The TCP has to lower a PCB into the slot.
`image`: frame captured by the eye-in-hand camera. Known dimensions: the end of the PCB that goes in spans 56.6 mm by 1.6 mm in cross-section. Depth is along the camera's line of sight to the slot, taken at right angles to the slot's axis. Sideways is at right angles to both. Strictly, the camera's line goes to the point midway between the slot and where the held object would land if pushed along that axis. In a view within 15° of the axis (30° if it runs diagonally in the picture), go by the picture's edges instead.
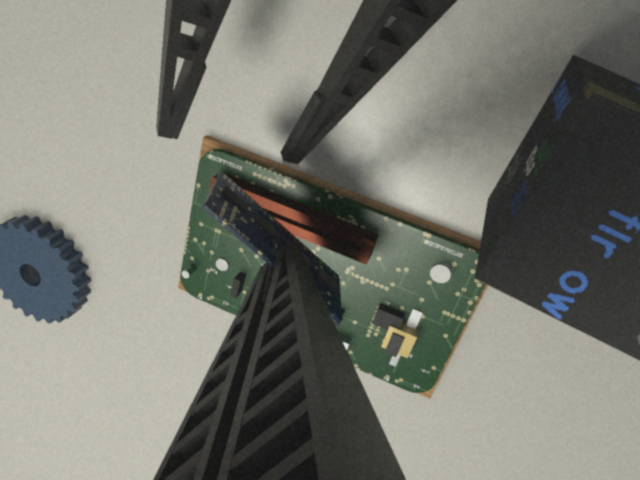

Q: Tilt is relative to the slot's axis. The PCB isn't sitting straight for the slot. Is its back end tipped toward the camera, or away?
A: Toward
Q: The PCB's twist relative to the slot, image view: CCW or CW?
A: CW
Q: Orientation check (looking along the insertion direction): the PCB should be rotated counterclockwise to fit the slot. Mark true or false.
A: True
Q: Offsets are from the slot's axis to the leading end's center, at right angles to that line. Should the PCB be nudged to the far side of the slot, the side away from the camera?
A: Yes
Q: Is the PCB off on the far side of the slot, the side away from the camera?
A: No
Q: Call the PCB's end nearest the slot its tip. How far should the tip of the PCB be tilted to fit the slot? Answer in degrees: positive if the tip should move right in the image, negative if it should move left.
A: +13°
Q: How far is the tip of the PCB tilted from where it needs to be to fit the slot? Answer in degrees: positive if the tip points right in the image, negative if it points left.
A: -13°
